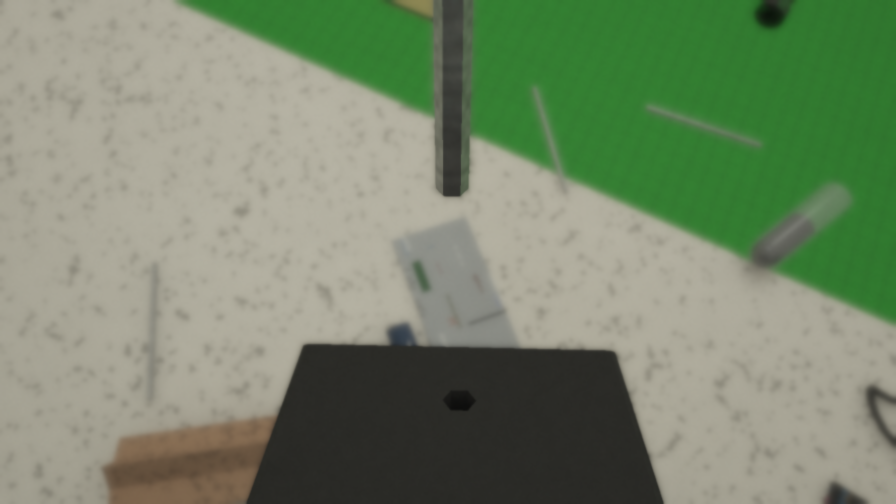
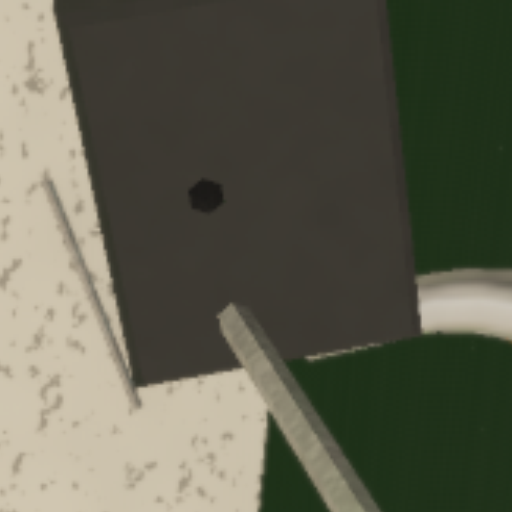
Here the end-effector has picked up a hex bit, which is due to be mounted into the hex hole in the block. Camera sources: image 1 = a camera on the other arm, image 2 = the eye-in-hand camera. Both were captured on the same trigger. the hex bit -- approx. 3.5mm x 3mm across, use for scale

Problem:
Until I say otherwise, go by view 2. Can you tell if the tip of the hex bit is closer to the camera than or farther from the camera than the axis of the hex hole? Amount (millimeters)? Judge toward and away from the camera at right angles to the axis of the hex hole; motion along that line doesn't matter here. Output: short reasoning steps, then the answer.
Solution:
View 2: leading end at (234, 318), hex hole at (206, 196)
View 1: leading end at (452, 190), hex hole at (459, 400)
Let g be the gap along the axis, d the offset away from view 2's camera, and s the offset to the right in view 2
s ≈ -0.1 mm
In view 2 it looks 11.8 mm out along the axis: 0.39 g + 0.92 d = 11.8
In view 1 it looks 20.5 mm out along the axis: 0.74 g - 0.04 d - 0.67 s = 20.5
Solving: g = 27.7 mm, d = 1.1 mm
Final answer: Farther, 1.1 mm
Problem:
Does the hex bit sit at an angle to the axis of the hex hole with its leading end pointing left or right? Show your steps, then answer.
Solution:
Leading end at (234, 318)
30 mm back along its center line: (324, 462)
If it were straight, that would be at (271, 473)
The difference has a component of 54.8 px right
At about 11.84 px/mm, that's 54.8 / 11.84 = 4.6 mm
Its back end leans asin(4.6 / 30) = 9° that way, so its leading end points left
Final answer: Left
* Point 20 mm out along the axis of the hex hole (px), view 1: (462, 256)
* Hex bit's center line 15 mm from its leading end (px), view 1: (453, 43)
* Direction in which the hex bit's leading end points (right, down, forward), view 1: [0.00, 0.79, 0.62]
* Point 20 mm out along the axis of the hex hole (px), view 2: (224, 274)
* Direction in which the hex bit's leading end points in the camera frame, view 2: [-0.29, -0.56, 0.78]
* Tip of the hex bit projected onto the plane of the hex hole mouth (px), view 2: (207, 206)
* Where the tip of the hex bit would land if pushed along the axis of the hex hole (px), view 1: (449, 399)
